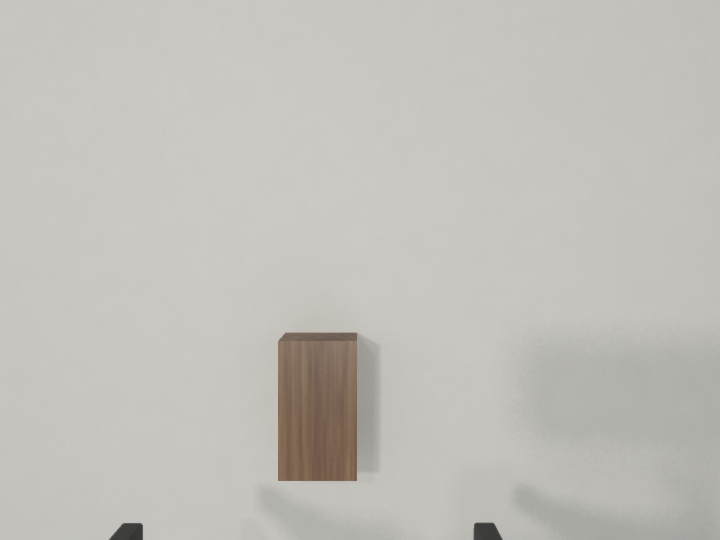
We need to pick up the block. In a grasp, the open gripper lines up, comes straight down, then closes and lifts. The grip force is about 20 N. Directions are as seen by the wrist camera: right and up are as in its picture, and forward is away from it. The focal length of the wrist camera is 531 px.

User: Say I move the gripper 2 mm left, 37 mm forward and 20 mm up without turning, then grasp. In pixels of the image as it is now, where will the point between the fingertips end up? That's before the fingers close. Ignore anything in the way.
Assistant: [312, 404]

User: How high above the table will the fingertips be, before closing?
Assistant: 13 mm

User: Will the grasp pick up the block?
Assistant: Yes.
